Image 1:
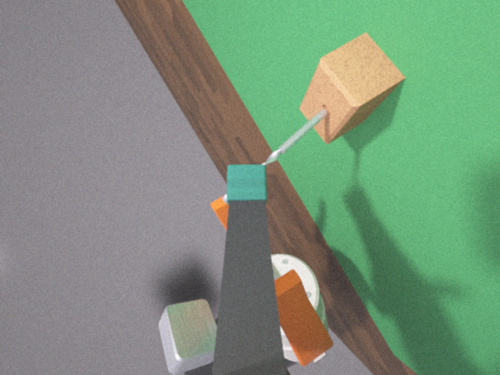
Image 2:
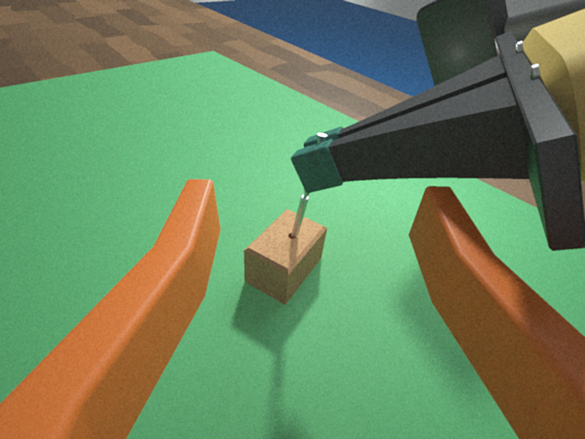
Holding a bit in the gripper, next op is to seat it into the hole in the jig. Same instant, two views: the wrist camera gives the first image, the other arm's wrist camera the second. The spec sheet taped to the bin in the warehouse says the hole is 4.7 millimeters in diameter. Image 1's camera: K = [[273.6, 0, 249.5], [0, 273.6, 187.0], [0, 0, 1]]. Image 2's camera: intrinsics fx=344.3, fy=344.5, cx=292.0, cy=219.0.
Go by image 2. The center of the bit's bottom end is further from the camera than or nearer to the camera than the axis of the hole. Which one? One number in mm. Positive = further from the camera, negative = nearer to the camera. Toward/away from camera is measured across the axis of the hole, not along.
0

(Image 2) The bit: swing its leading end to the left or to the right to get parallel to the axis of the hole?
right

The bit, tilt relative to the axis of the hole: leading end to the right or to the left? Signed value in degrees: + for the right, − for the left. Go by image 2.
-5.3

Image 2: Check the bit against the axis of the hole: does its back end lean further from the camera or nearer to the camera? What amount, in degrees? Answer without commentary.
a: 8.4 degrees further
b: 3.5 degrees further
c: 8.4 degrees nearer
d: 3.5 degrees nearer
c

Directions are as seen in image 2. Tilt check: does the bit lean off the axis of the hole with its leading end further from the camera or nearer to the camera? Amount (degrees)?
further, 8.4 degrees
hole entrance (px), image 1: (325,109)
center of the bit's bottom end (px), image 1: (325,111)
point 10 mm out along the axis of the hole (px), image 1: (309,118)
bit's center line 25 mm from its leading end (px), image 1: (288,144)
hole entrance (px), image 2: (292,235)
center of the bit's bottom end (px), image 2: (294,234)
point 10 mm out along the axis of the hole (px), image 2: (293,222)
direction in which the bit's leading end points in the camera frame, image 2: [-0.16, 0.63, 0.76]
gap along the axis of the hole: 1 mm
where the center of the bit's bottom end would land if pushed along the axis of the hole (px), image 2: (294,236)
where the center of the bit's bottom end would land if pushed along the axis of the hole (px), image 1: (327,110)
